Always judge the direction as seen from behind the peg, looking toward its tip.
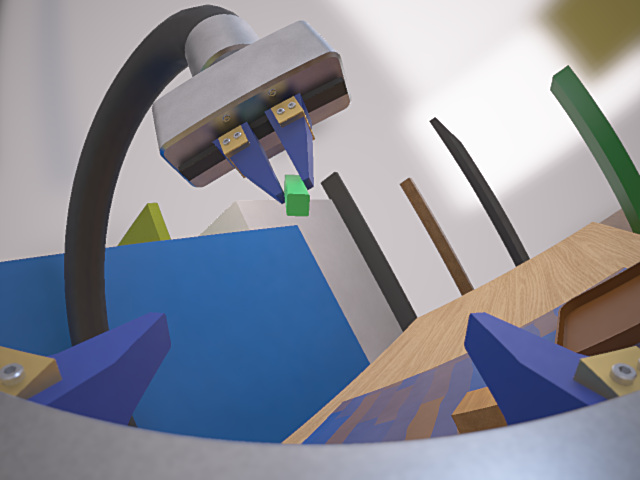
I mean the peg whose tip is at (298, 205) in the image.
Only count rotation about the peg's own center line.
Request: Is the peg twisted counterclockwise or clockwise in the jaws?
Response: counterclockwise

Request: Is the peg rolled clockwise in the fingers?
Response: no
